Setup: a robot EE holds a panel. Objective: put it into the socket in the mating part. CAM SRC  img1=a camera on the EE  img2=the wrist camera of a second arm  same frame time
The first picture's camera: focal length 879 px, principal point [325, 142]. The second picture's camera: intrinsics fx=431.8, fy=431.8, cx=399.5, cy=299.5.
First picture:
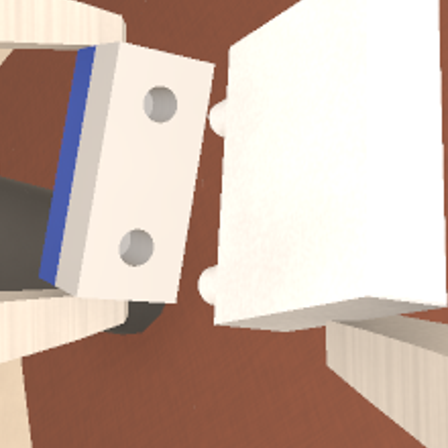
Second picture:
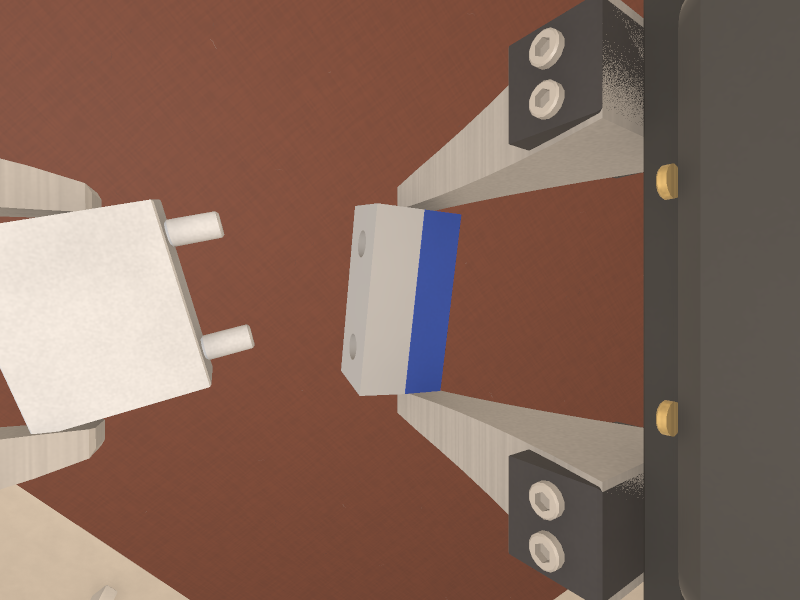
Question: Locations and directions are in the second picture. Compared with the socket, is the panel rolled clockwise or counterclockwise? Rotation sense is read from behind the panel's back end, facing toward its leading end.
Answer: clockwise
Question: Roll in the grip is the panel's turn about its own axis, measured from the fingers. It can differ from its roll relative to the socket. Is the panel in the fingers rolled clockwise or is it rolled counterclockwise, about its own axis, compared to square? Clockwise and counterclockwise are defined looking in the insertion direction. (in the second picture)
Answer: clockwise
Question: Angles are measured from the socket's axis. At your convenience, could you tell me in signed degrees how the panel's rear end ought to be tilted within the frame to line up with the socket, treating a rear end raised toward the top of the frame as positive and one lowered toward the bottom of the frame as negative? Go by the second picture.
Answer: +17°
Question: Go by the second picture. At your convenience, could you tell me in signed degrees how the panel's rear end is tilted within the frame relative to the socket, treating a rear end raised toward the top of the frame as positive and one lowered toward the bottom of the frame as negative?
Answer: -17°
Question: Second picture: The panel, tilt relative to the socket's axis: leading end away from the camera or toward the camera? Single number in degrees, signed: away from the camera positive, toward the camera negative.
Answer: -2
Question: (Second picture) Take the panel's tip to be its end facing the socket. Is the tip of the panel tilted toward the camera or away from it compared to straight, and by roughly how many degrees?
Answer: Toward the camera, 2°
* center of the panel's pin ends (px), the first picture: [218, 201]
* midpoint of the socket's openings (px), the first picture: [148, 175]
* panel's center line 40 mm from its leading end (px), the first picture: [364, 142]
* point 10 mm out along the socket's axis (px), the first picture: [169, 179]
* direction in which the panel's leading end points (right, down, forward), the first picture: [-0.59, 0.25, 0.77]
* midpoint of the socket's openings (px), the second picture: [357, 296]
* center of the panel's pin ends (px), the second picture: [237, 281]
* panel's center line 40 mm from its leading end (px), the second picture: [50, 324]
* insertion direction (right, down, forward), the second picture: [0.93, 0.04, 0.37]
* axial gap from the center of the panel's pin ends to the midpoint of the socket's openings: 3.15 cm
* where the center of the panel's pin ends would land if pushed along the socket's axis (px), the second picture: [358, 288]
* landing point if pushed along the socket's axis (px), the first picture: [144, 186]
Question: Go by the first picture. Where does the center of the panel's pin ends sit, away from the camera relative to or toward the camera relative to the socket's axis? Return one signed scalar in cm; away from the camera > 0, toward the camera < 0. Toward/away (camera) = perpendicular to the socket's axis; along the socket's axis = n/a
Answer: -0.05
